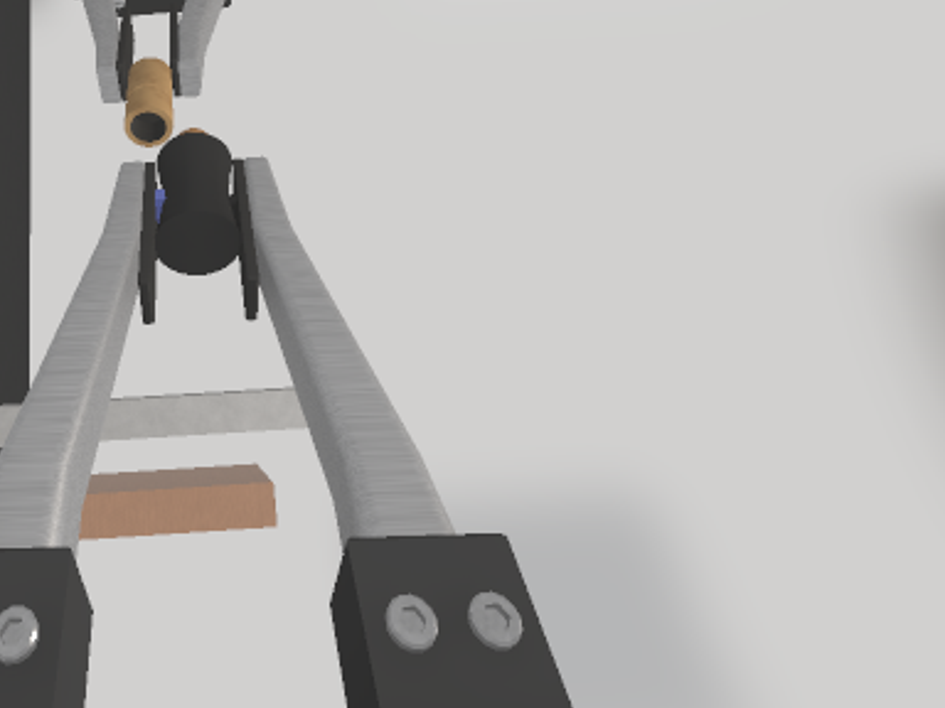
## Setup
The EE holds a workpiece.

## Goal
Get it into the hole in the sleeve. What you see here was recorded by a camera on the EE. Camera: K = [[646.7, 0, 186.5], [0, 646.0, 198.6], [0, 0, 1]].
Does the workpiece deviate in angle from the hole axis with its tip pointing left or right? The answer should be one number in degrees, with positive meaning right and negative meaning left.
0
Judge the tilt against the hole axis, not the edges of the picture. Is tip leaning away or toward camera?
away
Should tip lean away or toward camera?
toward
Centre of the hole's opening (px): (148, 127)
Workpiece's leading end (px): (193, 142)
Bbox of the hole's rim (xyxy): [130, 112, 166, 142]
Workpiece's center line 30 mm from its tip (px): (197, 232)
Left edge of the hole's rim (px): (130, 127)
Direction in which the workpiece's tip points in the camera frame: [-0.01, -0.63, 0.77]
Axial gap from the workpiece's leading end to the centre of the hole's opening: 8.7 mm
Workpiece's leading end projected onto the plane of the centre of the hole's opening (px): (192, 120)
